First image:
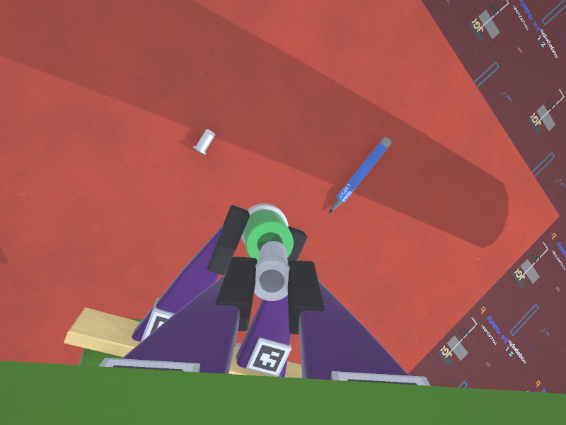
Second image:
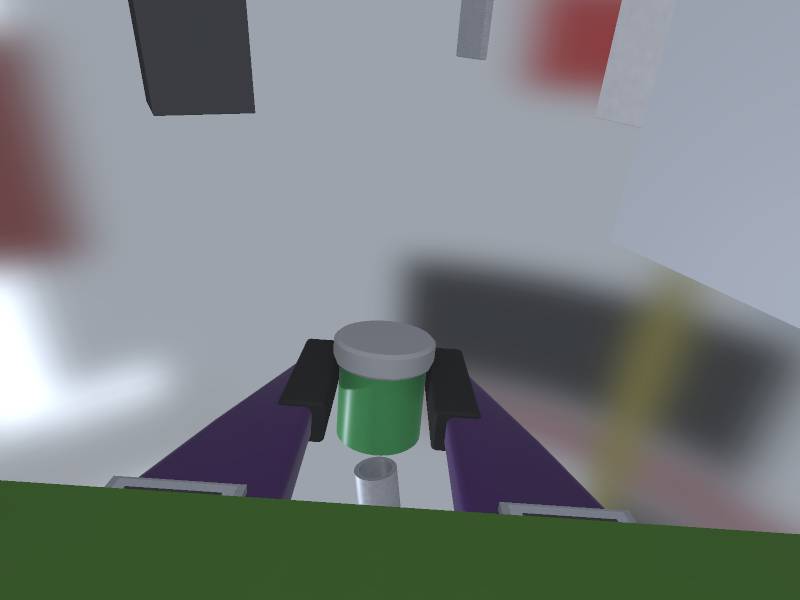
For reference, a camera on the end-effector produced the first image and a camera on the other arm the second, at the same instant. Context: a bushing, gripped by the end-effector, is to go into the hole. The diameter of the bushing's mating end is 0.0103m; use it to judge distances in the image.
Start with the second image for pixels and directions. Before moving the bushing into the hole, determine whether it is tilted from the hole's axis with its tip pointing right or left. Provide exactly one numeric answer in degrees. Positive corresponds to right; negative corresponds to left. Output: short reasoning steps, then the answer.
Tip at [375, 468]
10 mm back along its center line: [379, 504]
If it were straight, that would be at [372, 503]
The difference has a component of 6.6 px right
At about 4.09 px/mm, that's 6.6 / 4.09 = 1.6 mm
Its back end leans asin(1.6 / 10) = 9° that way, so its tip points left
Answer: -9
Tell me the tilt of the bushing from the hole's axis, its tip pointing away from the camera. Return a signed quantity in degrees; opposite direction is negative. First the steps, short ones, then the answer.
Tip at [375, 468]
10 mm back along its center line: [379, 504]
If it were straight, that would be at [372, 503]
The difference has a component of 1.6 px toward the camera
At about 2.79 px/mm, that's 1.6 / 2.79 = 0.6 mm
Its back end leans asin(0.6 / 10) = 3° that way, so its tip points away from the camera
Answer: 3
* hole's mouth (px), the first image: [270, 244]
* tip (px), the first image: [273, 253]
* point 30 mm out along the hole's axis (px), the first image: [282, 277]
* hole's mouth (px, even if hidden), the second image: [378, 432]
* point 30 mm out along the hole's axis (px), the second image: [370, 537]
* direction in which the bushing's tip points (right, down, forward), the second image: [-0.08, -0.97, -0.22]
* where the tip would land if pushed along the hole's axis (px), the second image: [378, 432]
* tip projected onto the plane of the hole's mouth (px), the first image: [270, 244]
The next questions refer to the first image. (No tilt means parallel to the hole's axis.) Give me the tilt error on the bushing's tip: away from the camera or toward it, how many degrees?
Away from the camera, 4°
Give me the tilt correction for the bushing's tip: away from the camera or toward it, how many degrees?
Toward the camera, 4°
